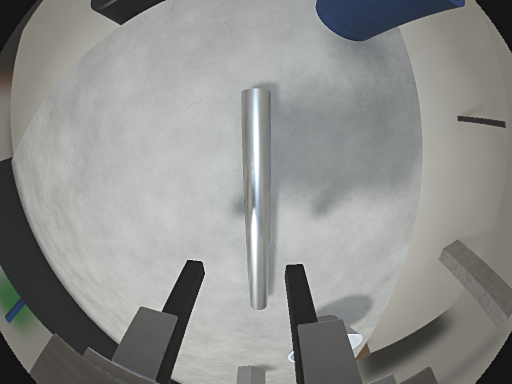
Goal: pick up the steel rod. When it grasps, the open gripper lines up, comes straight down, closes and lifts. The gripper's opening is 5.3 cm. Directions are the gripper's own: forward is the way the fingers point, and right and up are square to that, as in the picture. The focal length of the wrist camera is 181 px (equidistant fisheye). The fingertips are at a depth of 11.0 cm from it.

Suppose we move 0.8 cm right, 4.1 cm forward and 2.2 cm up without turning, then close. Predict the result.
It's held firmly, and lifts cleanly.

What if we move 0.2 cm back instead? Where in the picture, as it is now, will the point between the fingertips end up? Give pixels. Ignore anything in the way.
[243, 272]

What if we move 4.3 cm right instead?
[308, 269]

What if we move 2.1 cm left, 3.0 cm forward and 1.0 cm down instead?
[221, 251]

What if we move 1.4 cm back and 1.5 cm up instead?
[241, 267]

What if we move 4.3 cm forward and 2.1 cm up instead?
[247, 212]

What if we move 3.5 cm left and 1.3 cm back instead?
[185, 279]
